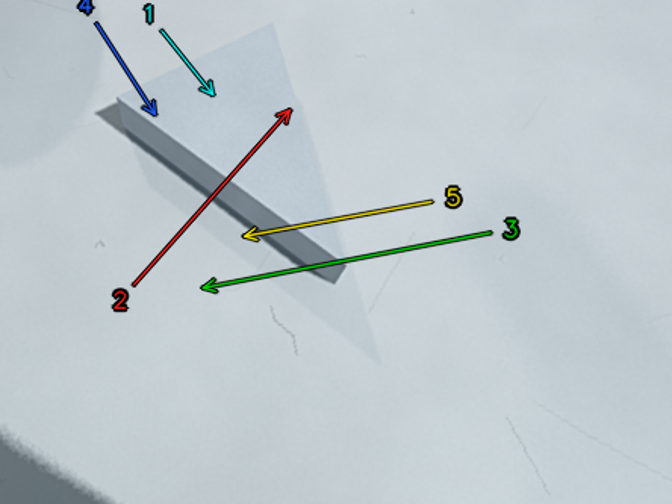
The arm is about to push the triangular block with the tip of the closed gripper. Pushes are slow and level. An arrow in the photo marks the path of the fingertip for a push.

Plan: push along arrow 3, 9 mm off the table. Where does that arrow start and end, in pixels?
From (490, 232) to (203, 287)

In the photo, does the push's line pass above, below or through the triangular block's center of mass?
Below it

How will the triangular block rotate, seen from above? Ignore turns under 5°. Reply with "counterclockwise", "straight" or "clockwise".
clockwise
